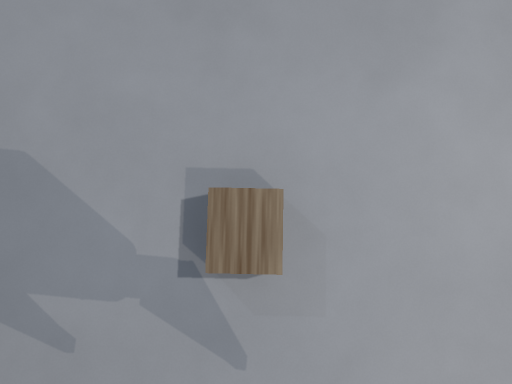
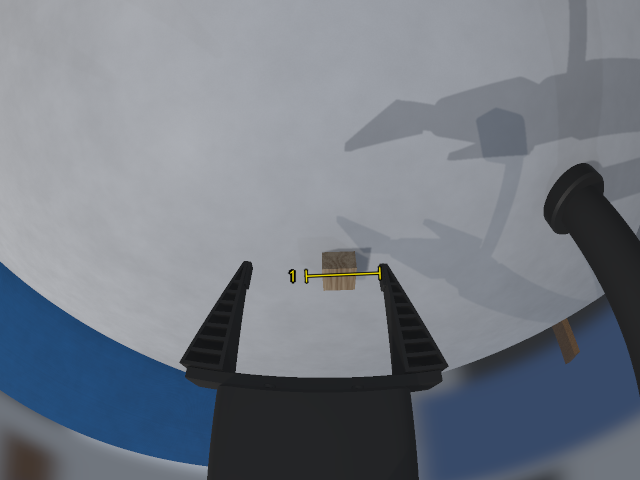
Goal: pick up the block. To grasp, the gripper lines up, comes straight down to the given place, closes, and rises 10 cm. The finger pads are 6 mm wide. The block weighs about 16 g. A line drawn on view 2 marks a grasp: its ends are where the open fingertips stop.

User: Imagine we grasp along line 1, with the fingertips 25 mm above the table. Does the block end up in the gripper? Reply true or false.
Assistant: false
